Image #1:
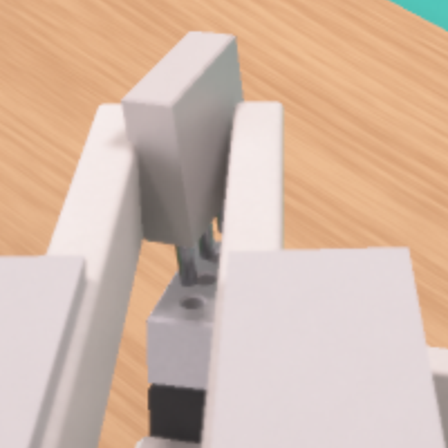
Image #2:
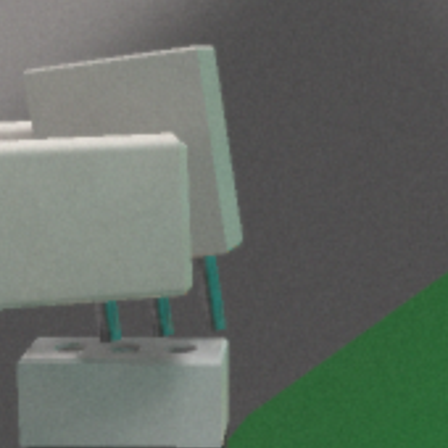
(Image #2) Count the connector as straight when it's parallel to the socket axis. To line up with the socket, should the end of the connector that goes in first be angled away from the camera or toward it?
away
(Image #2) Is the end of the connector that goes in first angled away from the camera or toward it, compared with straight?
toward
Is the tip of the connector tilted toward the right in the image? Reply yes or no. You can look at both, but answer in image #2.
yes
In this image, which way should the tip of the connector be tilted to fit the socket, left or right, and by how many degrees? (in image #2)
Left, 8.0 degrees
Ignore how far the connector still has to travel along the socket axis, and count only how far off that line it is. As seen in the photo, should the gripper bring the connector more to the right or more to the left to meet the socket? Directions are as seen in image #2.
It should bring it more to the left.
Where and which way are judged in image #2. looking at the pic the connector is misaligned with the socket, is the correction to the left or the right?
to the left
